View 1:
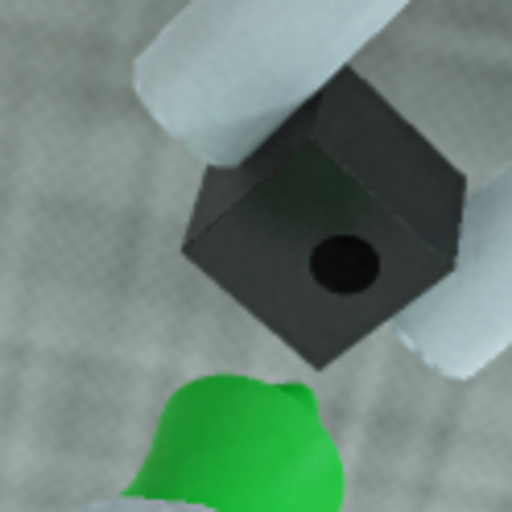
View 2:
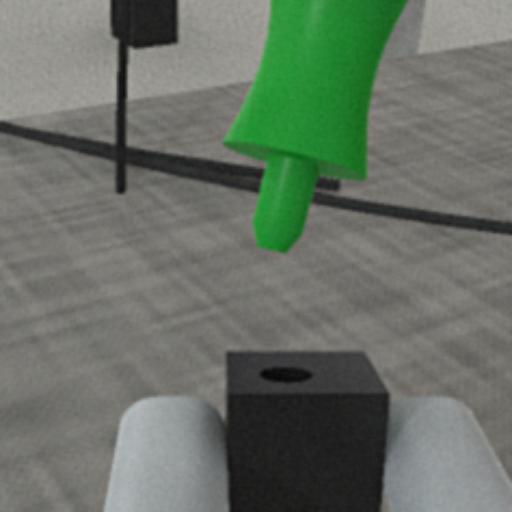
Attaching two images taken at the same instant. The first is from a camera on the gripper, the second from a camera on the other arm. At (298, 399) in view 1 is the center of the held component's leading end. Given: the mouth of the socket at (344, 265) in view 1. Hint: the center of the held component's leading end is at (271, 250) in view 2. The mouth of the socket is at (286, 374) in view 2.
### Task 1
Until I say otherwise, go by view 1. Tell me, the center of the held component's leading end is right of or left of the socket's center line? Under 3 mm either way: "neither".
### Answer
neither
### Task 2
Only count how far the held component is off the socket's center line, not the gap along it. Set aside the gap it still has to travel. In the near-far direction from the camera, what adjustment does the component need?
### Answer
Move it nearer the camera.
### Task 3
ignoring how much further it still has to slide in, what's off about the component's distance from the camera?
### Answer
it's too far
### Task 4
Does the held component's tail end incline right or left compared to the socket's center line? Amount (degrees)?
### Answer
Left, 17 deg
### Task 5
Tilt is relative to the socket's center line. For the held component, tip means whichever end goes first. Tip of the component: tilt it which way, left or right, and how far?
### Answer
17° to the left
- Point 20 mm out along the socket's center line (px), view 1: (318, 396)
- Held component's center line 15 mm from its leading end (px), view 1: (227, 491)
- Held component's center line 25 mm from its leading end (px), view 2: (326, 37)
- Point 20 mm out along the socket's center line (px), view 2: (291, 206)
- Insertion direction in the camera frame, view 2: [0.00, 0.93, 0.36]
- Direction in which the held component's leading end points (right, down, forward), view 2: [-0.24, 0.95, 0.20]
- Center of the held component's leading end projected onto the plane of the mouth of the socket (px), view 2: (269, 362)
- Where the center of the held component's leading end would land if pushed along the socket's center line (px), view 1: (318, 308)
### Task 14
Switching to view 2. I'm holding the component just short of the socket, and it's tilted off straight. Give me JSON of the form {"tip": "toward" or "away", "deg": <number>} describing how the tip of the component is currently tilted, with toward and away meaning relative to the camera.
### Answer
{"tip": "toward", "deg": 10}
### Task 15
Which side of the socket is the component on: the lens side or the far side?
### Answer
the far side
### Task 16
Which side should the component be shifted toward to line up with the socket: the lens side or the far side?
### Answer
the lens side
